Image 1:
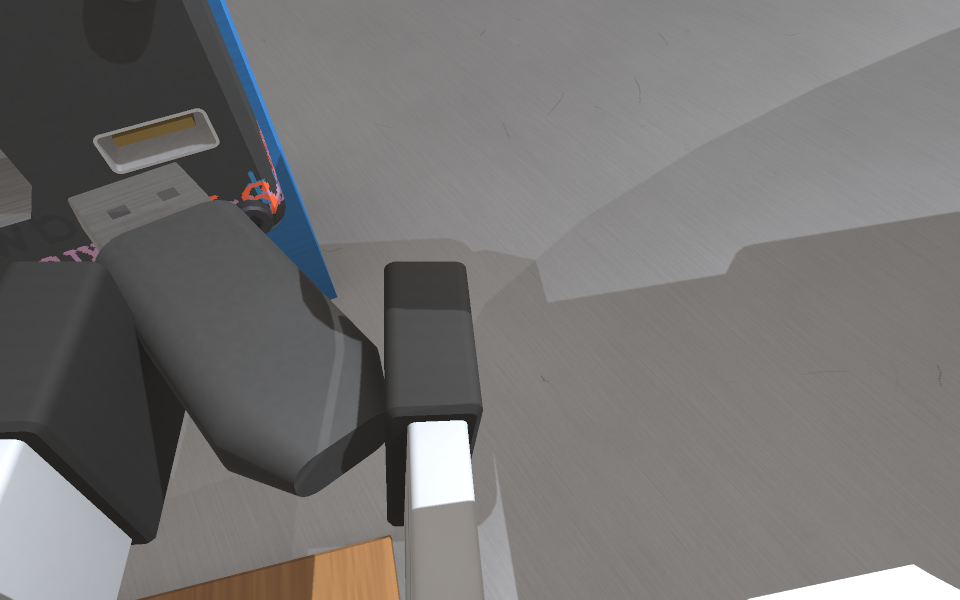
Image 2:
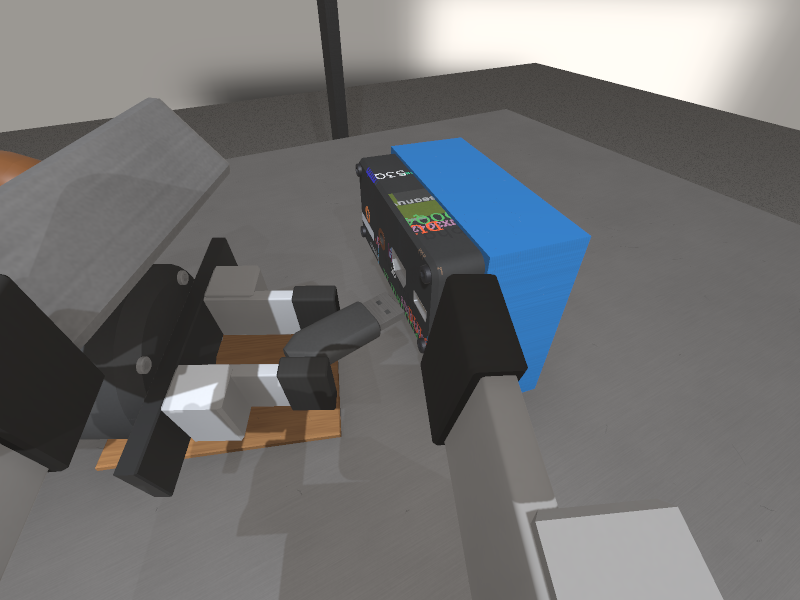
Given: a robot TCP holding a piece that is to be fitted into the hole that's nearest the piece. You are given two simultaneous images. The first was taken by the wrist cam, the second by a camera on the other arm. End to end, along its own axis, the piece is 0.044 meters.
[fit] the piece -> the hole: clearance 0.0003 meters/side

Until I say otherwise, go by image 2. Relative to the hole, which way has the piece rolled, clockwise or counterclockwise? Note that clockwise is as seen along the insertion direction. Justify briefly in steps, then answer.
Across its tip, its midline runs from (385, 294) to (404, 314)
Matched to the hole, that would run from (385, 296) to (404, 313)
So it's rolled about 10° clockwise
Answer: Clockwise
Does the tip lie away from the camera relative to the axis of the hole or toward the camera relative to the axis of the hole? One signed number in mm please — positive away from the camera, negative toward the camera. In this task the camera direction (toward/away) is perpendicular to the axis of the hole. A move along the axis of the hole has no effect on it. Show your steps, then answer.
Image 2: tip at (394, 304), hole at (419, 306)
Image 1: tip at (130, 194), hole at (158, 141)
Let g be the gap along the axis, d the offset away from image 2's camera, and s the offset downward in image 2
s ≈ -2.7 mm
In image 2 it looks 9.1 mm out along the axis: 0.96 g + 0.29 d = 9.1
In image 1 it looks 5.9 mm out along the axis: 0.54 g + 0.75 d + 0.39 s = 5.9
Solving: g = 8.5 mm, d = 3.1 mm
Answer: 3.1
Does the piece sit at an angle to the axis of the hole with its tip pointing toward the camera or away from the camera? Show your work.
If it were straight, the piece would be seen about 77° from end-on
It's seen about 64° from end-on
Its tail end leans 77 - 64 = 13° toward the camera, so its tip points away from the camera
Answer: Away
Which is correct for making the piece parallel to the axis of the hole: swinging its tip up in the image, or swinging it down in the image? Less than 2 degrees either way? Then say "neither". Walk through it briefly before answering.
Tip at (394, 304)
30 mm back along its center line: (326, 341)
If it were straight, that would be at (316, 322)
The difference has a component of 20.2 px down in the image
At about 2.82 px/mm, that's 20.2 / 2.82 = 7.2 mm
Its tail end leans asin(7.2 / 30) = 14° that way, so its tip points up in the image
Answer: Down
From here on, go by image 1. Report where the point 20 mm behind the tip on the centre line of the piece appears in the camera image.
(210, 290)
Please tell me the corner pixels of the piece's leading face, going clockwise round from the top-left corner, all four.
(65, 197), (175, 160), (186, 191), (82, 229)
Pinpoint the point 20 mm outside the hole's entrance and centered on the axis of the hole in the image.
(174, 246)
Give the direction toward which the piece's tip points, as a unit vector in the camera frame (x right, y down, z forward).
[-0.68, -0.57, 0.46]
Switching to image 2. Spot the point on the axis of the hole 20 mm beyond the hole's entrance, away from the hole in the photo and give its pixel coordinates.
(368, 317)
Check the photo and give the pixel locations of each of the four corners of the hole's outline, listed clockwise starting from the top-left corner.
(414, 290), (426, 311), (425, 321), (413, 300)
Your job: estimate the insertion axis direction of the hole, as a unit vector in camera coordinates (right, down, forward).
[0.95, -0.21, 0.24]
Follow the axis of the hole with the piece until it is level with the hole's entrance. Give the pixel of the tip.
(416, 299)
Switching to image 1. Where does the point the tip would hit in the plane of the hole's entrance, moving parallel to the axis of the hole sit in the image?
(126, 151)
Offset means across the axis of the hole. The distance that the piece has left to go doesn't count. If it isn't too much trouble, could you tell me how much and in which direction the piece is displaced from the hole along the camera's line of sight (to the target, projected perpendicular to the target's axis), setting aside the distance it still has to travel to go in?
1.6 mm away from the camera
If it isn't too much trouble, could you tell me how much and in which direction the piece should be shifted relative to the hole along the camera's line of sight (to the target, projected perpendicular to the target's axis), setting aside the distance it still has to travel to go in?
1.6 mm toward the camera
